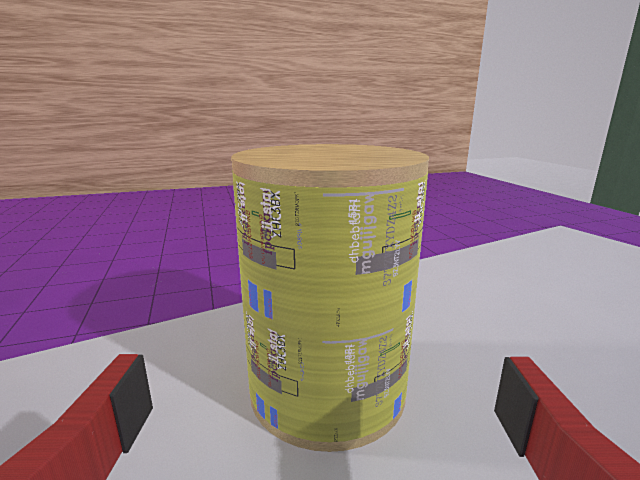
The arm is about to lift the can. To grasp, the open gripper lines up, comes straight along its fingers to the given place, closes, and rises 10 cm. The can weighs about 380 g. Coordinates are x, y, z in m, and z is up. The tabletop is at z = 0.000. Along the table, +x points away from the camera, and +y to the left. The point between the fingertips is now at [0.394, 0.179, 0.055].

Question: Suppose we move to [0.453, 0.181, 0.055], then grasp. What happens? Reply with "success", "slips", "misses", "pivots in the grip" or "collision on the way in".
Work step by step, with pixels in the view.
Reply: Open fingertips: [202, 285] and [431, 286]
Their height above the table: 0.055 m
Way in: clear.
The fingers overlap it by 0.034 m from their tips.
Width at the pads: 0.072 m
Once gripped, the pads press on it about 5° from head-on.
Weight: about 380 g
Center of mass: [328, 283]
The pads can hold that.
Answer: success
